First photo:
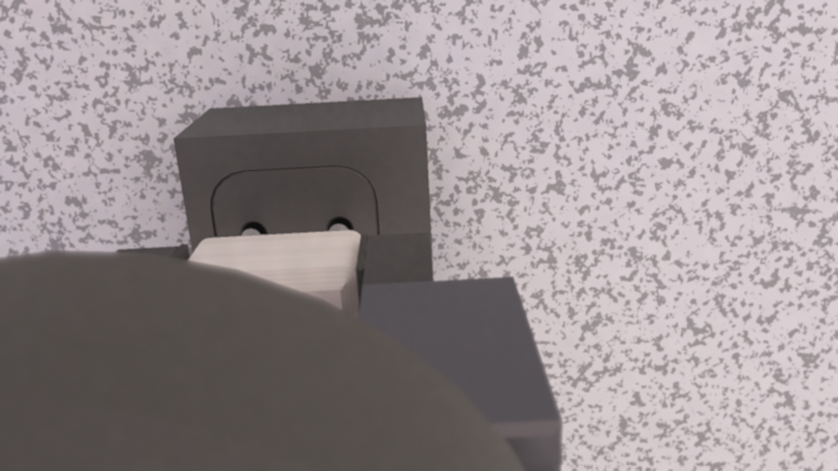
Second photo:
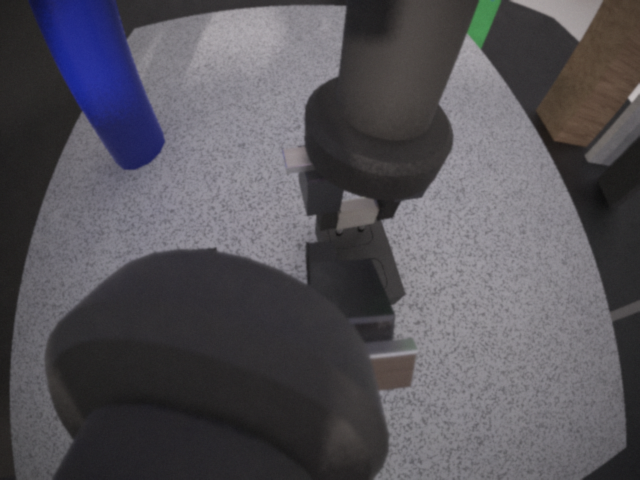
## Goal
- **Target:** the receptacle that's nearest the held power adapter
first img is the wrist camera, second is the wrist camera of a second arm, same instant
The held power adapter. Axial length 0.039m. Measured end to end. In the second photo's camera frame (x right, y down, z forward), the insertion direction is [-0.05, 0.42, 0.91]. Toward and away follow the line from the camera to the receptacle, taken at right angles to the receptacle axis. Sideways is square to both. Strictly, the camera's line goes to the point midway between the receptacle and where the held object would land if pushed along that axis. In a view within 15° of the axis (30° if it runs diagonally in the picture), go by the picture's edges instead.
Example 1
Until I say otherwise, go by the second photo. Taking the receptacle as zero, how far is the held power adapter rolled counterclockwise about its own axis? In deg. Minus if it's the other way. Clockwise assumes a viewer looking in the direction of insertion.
0
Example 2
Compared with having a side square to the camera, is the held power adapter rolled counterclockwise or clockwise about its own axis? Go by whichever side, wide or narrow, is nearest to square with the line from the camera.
Counterclockwise
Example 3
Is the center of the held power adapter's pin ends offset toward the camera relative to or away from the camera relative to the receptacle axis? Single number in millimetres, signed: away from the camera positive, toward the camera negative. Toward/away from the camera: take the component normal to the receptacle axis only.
0.2
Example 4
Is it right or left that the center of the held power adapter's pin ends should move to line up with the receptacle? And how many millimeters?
Right, 0.1 mm
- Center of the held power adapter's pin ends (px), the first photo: (295, 235)
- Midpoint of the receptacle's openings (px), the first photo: (296, 231)
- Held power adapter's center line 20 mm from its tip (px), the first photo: (282, 271)
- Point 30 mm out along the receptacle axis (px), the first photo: (276, 288)
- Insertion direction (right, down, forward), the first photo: [-0.03, -0.35, 0.94]
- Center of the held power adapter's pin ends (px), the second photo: (350, 229)
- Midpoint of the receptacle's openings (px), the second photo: (349, 231)
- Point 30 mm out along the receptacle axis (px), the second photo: (355, 212)
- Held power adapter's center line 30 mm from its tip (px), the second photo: (355, 210)
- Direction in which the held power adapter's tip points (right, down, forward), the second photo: [-0.05, 0.42, 0.91]
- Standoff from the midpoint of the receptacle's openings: 2.5 mm
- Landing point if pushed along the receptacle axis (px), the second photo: (349, 230)
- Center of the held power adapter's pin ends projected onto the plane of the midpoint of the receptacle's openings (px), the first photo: (296, 231)
